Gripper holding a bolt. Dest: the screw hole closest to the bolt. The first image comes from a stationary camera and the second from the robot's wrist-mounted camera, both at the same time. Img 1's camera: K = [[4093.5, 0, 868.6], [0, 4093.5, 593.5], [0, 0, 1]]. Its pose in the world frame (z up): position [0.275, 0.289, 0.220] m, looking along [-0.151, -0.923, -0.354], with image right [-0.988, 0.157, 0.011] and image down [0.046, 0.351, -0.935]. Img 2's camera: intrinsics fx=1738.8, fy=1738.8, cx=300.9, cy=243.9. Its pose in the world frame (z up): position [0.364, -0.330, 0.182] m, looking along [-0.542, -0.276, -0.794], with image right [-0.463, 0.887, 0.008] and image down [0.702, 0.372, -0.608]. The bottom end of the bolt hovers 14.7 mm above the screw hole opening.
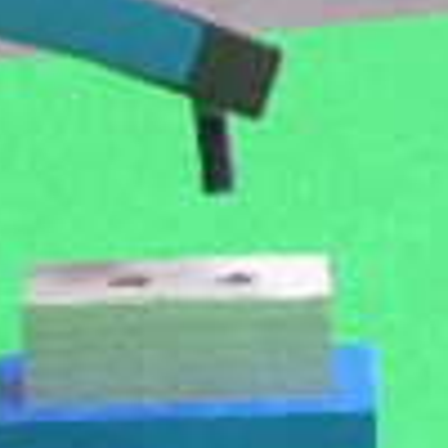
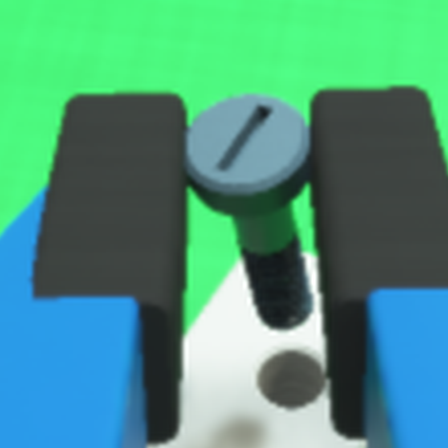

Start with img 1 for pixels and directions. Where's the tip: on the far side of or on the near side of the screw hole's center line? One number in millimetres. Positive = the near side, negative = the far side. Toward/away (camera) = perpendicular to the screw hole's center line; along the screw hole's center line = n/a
0

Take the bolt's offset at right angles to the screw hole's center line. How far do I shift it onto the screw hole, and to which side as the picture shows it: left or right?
2 mm to the right

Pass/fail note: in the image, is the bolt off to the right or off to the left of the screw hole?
Off to the left

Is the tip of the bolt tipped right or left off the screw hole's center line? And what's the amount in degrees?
right, 4°

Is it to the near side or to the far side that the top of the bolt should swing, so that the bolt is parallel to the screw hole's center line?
near side
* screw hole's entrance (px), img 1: x=233, y=277
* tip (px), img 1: x=219, y=192
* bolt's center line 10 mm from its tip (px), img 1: x=212, y=132
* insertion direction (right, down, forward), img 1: [-0.01, 0.94, 0.35]
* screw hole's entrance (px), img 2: x=291, y=376
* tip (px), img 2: x=285, y=308
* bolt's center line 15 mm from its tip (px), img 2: x=263, y=216
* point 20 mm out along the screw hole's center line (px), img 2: x=292, y=263
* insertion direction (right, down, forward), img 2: [-0.01, 0.61, 0.79]
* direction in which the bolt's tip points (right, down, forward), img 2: [0.13, 0.59, 0.80]
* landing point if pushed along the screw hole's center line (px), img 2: x=285, y=388
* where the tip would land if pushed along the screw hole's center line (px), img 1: x=223, y=277
